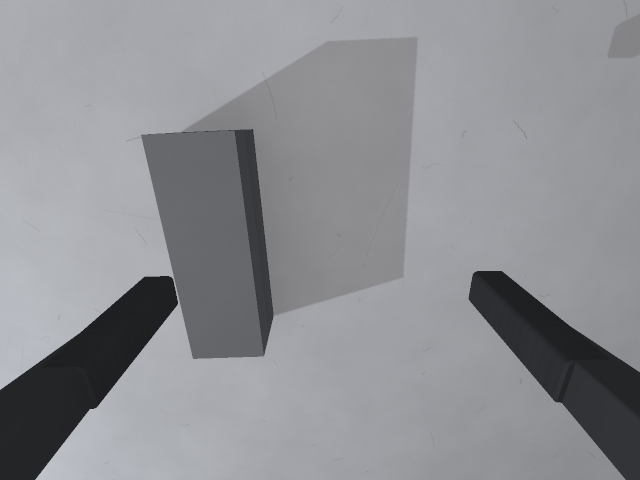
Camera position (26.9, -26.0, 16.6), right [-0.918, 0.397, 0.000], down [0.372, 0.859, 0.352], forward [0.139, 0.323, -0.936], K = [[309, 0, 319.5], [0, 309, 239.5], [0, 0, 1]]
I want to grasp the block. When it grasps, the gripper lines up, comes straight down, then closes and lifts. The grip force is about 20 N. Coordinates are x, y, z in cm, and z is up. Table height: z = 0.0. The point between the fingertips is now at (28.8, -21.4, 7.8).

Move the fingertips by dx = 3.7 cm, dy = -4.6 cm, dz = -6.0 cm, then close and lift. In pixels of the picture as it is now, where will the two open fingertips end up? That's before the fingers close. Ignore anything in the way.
(110, 174) and (310, 170)

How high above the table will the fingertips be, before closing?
1.9 cm

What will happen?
It's held firmly, and lifts cleanly.

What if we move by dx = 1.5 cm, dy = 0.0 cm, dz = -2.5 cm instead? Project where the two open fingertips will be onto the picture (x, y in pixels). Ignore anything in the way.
(171, 272) and (405, 268)

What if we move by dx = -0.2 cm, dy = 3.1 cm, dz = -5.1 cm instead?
(258, 287) and (443, 284)
